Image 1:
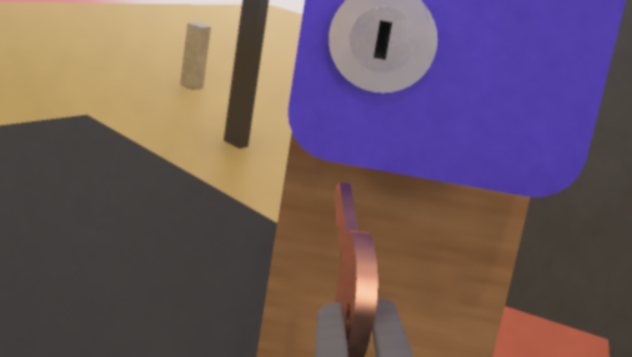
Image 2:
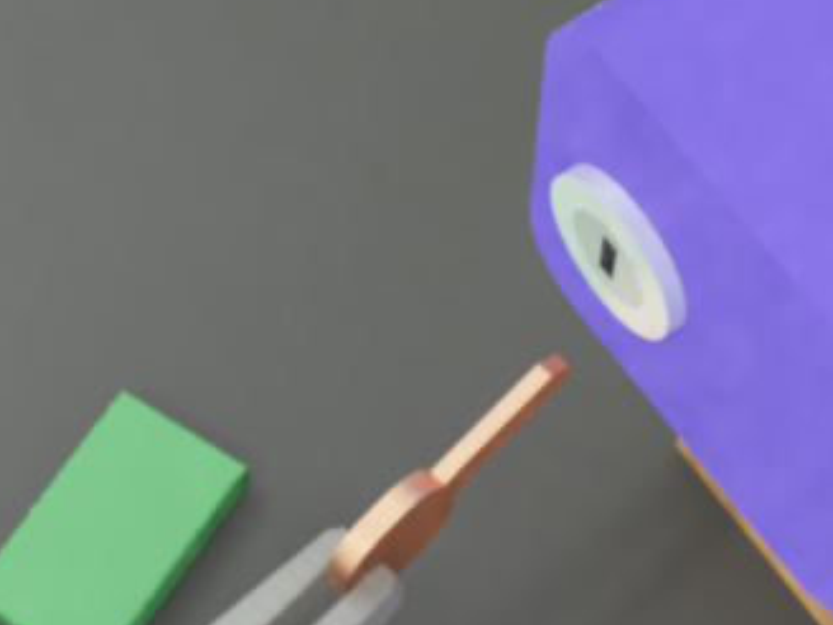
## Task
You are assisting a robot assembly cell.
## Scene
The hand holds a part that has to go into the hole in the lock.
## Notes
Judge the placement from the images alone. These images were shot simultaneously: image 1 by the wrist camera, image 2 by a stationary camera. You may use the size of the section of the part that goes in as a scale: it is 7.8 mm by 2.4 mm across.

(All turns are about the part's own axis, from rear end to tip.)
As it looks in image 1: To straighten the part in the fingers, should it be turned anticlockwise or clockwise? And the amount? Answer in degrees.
anticlockwise, 13°
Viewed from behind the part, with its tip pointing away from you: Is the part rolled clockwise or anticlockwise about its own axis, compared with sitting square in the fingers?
clockwise
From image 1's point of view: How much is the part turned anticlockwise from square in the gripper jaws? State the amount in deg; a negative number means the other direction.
-13
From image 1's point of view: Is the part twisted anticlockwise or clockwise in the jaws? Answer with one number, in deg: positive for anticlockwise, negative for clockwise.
-13
